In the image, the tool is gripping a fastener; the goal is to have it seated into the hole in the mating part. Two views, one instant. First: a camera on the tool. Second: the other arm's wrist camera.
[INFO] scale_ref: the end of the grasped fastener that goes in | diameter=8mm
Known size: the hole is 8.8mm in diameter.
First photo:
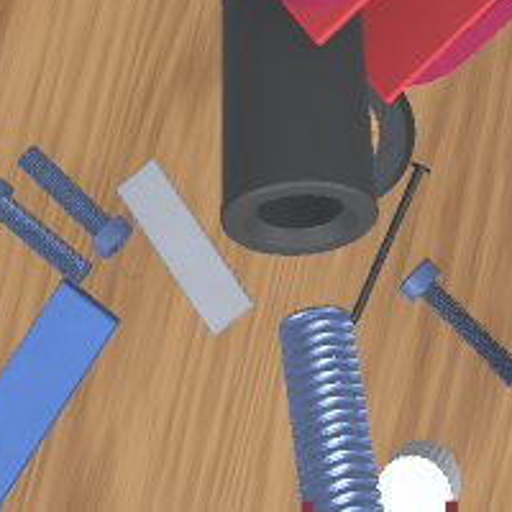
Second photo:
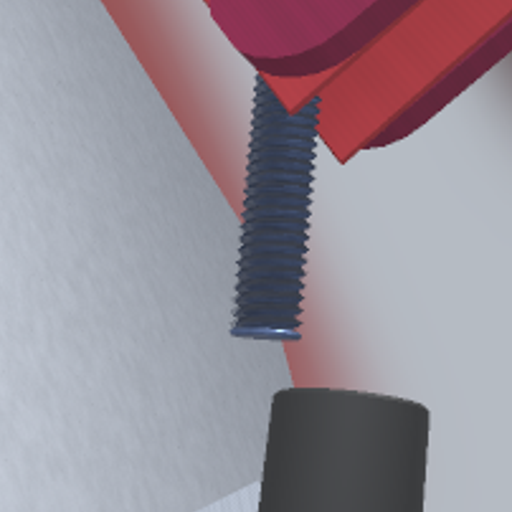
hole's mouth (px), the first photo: x=300, y=222
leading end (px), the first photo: x=314, y=320
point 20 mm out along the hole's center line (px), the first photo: x=308, y=427
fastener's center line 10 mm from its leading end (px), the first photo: x=329, y=418
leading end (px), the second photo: x=265, y=337
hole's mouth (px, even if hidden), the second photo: x=351, y=400
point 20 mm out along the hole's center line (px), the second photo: x=371, y=204
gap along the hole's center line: 6 mm
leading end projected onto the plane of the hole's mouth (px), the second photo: x=257, y=396
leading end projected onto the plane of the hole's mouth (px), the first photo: x=312, y=267

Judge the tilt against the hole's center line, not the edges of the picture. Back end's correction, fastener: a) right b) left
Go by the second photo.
a

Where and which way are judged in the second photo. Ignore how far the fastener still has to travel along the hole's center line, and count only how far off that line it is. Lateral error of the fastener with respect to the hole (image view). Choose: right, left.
Left

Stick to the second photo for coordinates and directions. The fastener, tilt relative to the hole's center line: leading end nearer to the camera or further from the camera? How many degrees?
5.3° further

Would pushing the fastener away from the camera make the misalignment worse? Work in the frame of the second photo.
Yes

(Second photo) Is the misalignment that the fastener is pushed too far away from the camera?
Yes

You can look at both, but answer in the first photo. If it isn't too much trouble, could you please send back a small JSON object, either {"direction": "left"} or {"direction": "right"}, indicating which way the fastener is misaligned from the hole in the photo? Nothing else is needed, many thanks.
{"direction": "right"}

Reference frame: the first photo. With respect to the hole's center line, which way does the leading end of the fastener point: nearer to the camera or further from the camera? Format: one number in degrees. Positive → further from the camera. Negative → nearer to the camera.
0.8
